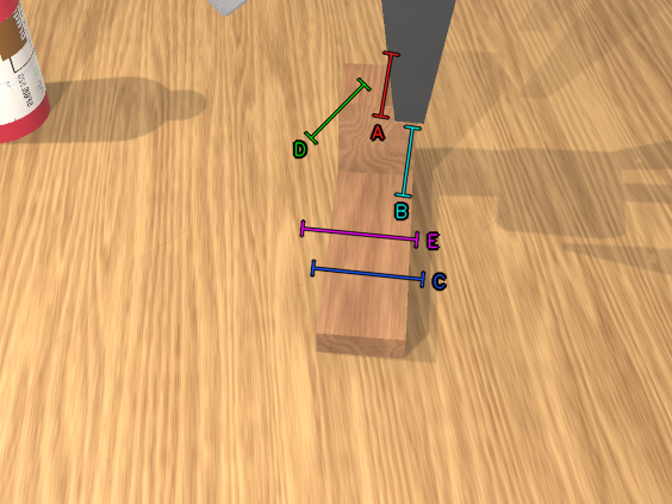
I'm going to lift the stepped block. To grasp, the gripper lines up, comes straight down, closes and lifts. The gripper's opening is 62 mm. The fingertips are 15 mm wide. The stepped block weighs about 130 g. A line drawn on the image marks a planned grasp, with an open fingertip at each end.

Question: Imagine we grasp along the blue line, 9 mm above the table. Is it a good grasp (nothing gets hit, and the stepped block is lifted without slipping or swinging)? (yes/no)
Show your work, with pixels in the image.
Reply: Open fingertips: (313, 268) and (422, 279)
Way in: clear.
The fingers overlap it by 7 mm from their tips.
Width at the pads: 46 mm
Once gripped, the pads press on it head-on.
Weight: about 130 g
Center of mass: (374, 182), 61 mm horizontally from the middle of where it's gripped
The pads can hold that.
Answer: yes
